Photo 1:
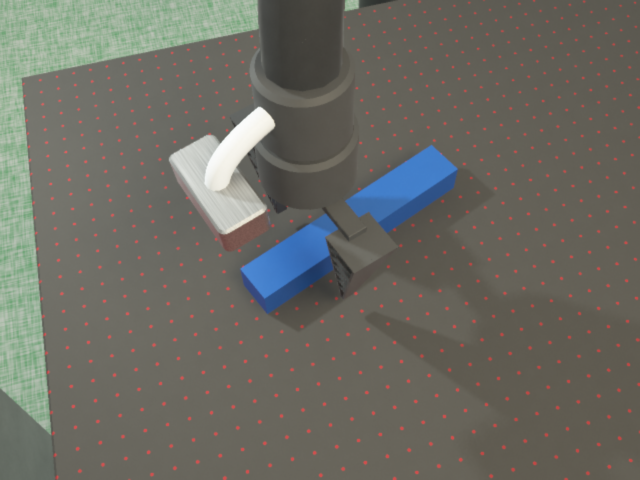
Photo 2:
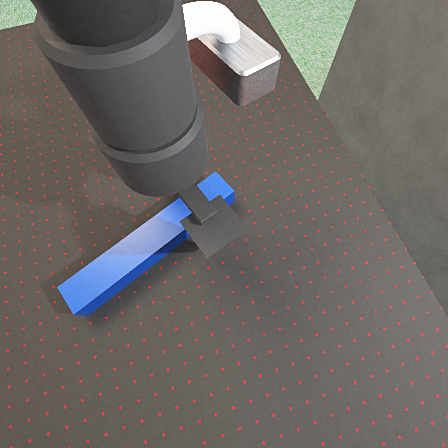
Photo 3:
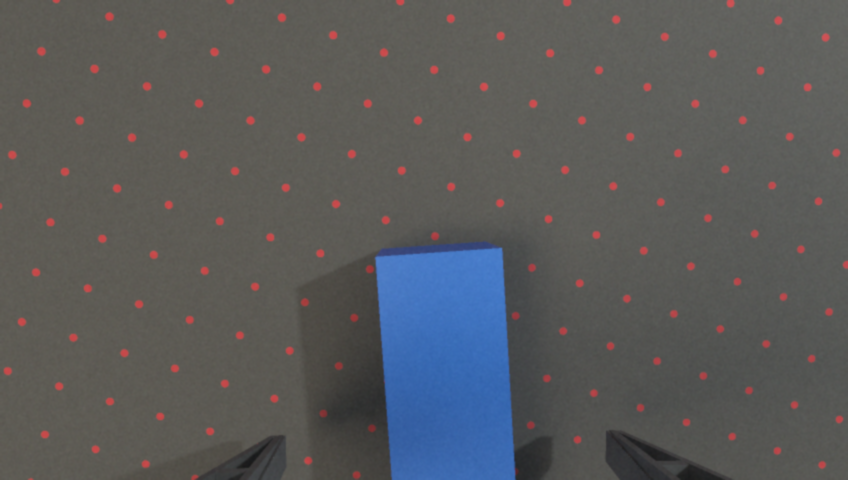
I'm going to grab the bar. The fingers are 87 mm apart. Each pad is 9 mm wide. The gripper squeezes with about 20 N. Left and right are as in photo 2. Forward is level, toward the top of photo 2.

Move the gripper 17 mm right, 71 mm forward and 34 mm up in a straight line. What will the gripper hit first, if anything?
Nothing
